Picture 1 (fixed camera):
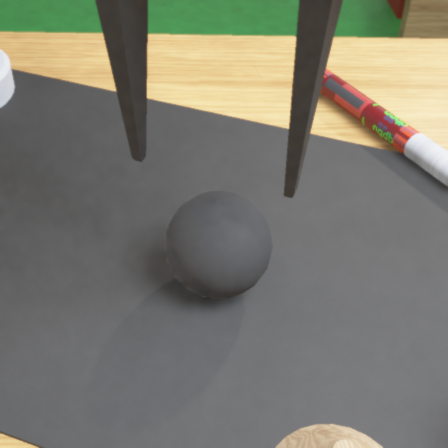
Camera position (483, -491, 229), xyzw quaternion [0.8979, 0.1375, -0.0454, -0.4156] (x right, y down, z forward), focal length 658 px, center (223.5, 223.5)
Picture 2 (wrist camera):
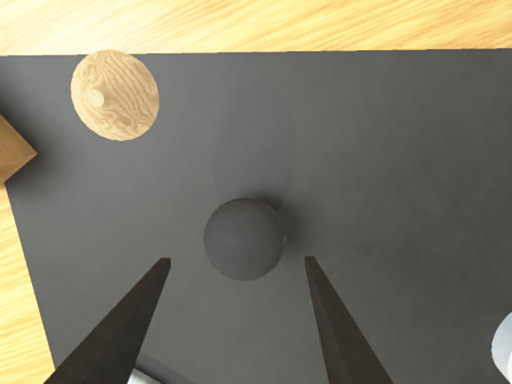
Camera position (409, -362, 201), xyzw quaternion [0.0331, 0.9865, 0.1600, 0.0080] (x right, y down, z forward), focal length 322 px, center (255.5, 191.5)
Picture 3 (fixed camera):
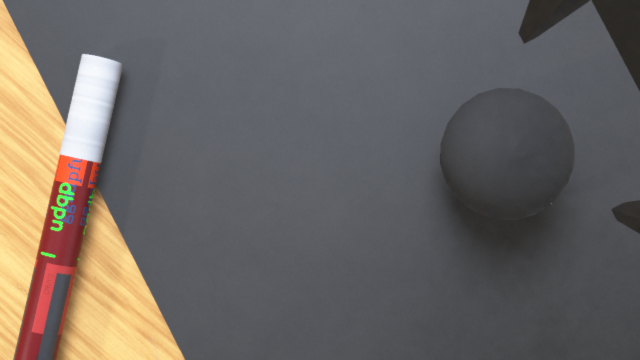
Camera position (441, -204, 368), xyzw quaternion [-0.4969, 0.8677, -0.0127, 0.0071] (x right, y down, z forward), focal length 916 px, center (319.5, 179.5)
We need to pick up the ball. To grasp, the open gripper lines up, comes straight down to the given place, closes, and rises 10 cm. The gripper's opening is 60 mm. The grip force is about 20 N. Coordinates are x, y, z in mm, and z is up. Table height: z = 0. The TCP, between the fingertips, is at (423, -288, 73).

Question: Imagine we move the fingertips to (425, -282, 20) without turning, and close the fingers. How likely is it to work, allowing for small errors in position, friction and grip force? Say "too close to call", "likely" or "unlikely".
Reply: likely

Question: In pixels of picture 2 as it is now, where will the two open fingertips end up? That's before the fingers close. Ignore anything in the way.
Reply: (190, 225) and (288, 224)

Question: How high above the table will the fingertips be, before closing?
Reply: 20 mm
